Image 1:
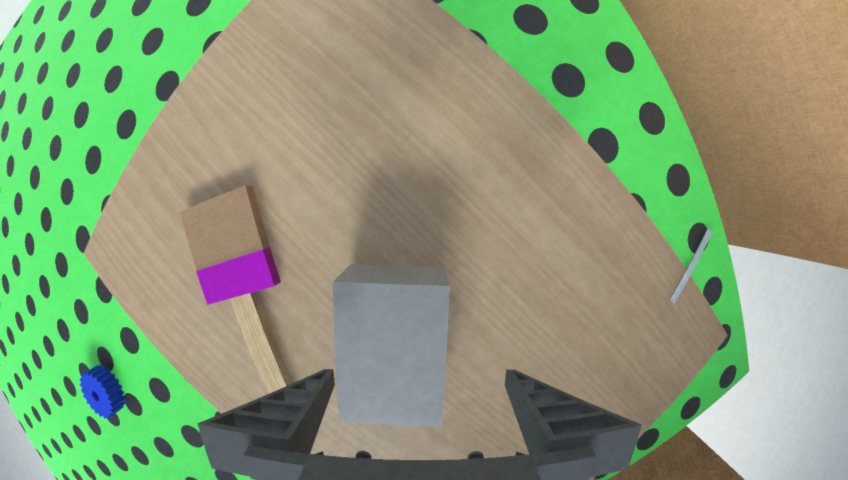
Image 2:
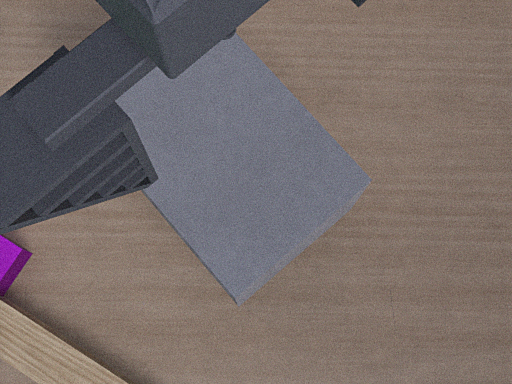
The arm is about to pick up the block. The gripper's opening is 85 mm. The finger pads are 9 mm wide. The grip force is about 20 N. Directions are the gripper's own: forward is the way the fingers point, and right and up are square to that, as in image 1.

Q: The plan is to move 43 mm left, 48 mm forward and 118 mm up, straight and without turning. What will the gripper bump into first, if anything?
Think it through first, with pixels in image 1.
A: Path of the gripper's tip: (419, 379) to (347, 145)
Height above the table: 80 mm to 32 mm
Nothing is in the way.
Answer: Nothing

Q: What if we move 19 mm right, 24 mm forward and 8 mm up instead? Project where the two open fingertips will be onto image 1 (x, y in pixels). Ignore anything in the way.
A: (377, 346) and (530, 344)

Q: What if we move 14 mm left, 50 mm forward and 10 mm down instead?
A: (330, 353) and (465, 355)

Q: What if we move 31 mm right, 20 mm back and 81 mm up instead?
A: (391, 214) and (597, 217)

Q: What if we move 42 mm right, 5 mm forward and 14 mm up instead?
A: (418, 350) and (581, 344)

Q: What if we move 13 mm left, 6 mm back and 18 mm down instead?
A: (310, 411) and (479, 415)

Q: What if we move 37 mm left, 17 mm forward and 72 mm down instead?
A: (293, 456) and (428, 465)
